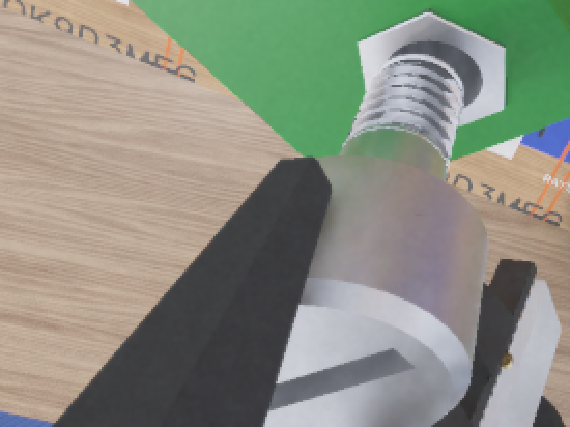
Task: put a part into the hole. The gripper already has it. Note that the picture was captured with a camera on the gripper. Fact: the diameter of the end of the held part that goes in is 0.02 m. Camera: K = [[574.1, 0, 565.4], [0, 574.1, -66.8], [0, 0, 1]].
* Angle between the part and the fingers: 5°
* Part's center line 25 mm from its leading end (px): (386, 186)
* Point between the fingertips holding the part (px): (364, 262)
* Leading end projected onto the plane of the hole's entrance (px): (423, 76)
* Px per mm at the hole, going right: 4.6
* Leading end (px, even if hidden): (420, 87)
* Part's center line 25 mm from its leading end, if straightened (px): (388, 191)
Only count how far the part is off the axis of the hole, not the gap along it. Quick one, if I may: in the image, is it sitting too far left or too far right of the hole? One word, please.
left
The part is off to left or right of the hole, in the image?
Left
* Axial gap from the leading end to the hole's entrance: 3 mm
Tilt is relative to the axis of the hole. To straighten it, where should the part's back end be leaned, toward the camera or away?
It should be leaned away from the camera.
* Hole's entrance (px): (433, 78)
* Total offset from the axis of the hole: 2 mm
